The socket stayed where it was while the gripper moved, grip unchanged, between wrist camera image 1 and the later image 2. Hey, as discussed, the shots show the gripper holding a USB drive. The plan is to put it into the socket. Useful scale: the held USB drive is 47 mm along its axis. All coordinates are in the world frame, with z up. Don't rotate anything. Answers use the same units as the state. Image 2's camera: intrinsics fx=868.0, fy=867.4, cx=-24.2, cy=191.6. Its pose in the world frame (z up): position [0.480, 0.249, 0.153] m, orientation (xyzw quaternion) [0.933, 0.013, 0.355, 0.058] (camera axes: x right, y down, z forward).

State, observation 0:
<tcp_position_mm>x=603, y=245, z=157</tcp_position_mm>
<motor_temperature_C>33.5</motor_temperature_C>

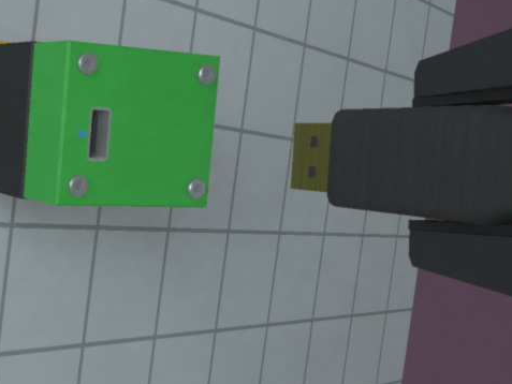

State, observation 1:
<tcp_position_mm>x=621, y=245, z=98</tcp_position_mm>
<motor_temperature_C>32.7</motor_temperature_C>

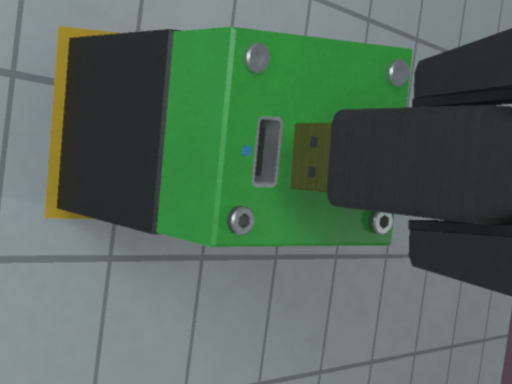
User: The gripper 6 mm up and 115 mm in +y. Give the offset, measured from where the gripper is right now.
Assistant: x=0, y=115, z=6
